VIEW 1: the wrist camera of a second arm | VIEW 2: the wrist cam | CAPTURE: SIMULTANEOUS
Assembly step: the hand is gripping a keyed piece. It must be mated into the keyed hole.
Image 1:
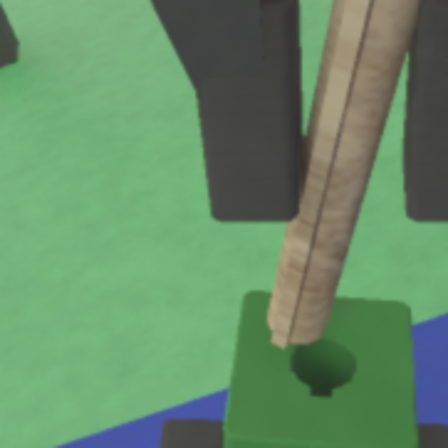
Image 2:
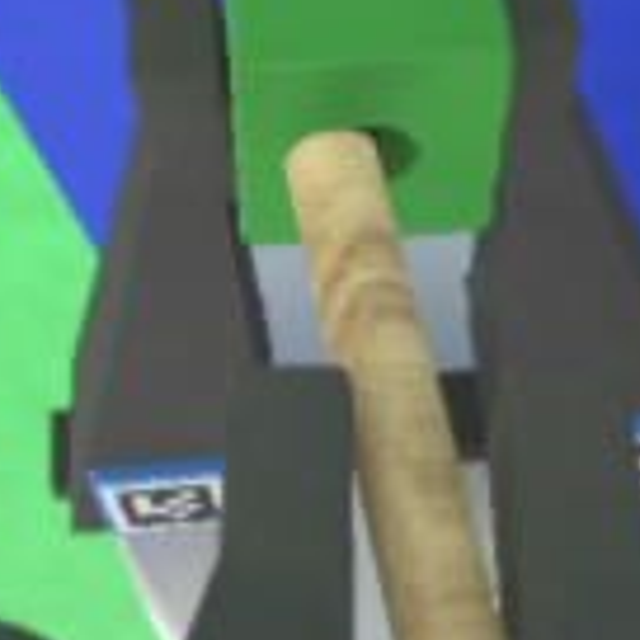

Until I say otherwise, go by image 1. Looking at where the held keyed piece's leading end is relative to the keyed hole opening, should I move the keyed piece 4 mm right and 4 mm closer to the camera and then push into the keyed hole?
No. Swing the keyed piece's tail end 6.4° left and 3.2° farther from the camera, pivoting on its tip. Turn it 25.1° counterclockwise, as seen from its tail end. Then make that move, and guide it straight in.
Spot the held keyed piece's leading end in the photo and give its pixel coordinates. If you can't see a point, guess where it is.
(296, 323)
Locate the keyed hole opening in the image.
(323, 362)
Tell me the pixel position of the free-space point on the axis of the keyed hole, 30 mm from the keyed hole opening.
(347, 159)
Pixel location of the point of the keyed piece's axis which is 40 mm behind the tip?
(369, 32)
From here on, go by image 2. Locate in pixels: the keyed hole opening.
(370, 158)
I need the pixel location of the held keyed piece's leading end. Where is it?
(329, 153)
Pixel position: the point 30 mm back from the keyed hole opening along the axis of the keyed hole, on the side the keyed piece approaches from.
(414, 487)
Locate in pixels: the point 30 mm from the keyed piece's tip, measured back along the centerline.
(414, 501)
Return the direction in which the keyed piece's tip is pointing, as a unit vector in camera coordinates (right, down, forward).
[-0.16, -0.81, 0.56]
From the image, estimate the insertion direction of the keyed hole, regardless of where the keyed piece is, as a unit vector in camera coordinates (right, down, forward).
[-0.05, -0.79, 0.61]
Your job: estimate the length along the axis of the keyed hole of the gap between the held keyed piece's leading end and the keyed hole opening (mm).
2 mm
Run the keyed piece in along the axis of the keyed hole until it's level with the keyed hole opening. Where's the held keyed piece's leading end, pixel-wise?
(326, 130)
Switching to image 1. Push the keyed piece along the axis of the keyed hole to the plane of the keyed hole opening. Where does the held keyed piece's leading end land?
(295, 336)
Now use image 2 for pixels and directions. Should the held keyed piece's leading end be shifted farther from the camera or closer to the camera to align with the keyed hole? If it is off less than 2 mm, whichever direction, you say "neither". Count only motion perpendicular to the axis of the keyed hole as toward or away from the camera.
Farther
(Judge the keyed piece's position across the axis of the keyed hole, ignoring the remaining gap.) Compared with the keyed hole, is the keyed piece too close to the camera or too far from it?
Too close
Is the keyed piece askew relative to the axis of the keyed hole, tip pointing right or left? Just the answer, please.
Left
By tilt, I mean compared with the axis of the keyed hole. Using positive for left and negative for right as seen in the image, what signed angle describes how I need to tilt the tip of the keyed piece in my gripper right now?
-6.0°
